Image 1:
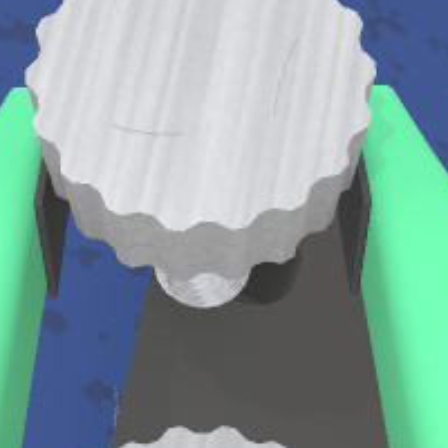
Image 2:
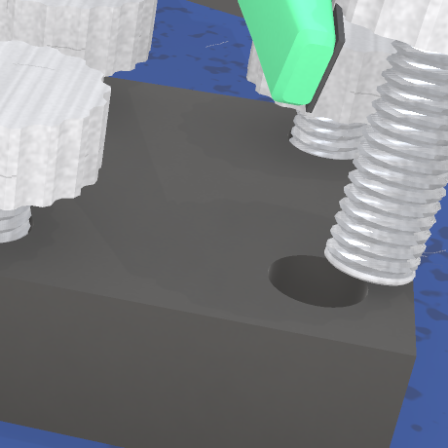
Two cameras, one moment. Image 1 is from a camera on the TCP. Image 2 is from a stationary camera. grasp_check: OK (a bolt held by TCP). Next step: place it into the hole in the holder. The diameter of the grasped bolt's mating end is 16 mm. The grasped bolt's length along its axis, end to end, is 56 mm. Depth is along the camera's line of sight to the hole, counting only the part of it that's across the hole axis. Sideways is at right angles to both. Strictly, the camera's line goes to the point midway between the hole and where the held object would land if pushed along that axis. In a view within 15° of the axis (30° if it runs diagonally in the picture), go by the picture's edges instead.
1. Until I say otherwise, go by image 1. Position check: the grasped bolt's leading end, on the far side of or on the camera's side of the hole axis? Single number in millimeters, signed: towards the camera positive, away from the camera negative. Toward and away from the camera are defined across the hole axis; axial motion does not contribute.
+4.6

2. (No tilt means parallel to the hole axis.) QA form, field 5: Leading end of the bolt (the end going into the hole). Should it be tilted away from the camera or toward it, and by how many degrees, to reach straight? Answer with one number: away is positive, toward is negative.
-7.5°

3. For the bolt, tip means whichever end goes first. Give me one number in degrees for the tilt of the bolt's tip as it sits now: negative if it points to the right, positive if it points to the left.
-4.5°
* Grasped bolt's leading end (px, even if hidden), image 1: (203, 264)
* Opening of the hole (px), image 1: (252, 259)
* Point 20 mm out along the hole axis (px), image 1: (272, 195)
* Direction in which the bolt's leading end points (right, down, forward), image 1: [-0.02, 0.35, 0.94]
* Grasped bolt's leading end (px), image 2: (368, 265)
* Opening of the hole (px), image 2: (317, 280)
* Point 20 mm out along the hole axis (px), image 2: (342, 176)
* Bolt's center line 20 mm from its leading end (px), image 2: (405, 158)
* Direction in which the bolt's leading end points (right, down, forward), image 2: [-0.17, 0.88, 0.43]
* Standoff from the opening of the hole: 2.3 mm
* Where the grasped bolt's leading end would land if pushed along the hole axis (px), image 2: (365, 277)
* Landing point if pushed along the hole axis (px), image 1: (202, 270)

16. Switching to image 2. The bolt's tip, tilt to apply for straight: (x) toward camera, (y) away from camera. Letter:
y

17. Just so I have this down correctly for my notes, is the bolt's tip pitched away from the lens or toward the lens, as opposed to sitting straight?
Toward

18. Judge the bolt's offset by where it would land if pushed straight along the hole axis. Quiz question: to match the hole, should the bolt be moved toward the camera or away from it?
Toward it

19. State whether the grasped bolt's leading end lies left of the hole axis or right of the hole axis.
Right
